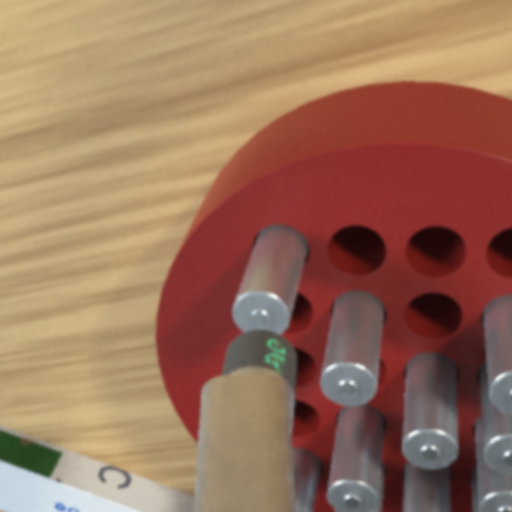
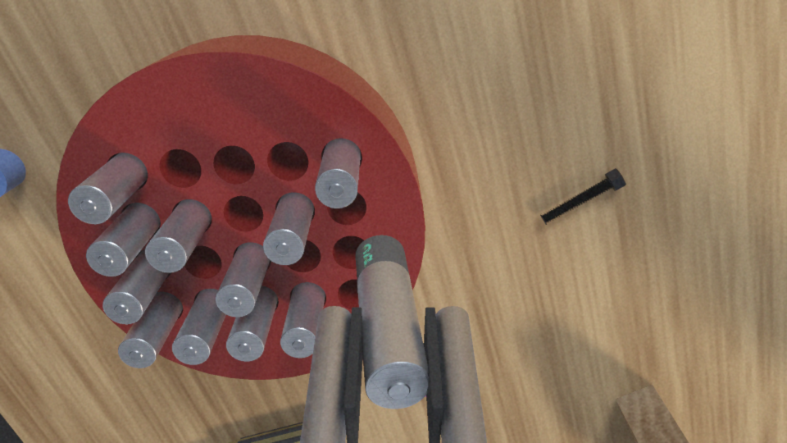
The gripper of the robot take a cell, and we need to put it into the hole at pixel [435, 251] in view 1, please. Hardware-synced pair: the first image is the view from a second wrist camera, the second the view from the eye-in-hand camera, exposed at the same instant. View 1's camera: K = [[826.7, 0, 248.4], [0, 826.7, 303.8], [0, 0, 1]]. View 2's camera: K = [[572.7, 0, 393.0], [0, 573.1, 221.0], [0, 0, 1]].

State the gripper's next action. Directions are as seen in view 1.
Tilt the cell's rear end 5 degrees to the left and 5 degrees away from the viewer, pivoting on its tip. Move the cell 3.58 cm to the right and 0.94 cm away from the viewer. Then guide it straight in.
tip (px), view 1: [261, 358]
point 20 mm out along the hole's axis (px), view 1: [435, 293]
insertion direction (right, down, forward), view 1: [0.19, -0.57, 0.80]
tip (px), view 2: [380, 255]
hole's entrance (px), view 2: [351, 252]
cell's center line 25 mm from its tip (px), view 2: [387, 311]
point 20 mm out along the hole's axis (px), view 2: [349, 277]
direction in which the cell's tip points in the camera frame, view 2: [-0.10, -0.52, 0.85]
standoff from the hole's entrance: 6.60 cm
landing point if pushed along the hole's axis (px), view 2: [379, 173]
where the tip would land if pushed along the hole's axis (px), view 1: [305, 204]

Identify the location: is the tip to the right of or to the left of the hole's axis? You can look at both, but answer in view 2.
right

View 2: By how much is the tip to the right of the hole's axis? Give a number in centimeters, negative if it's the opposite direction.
0.98
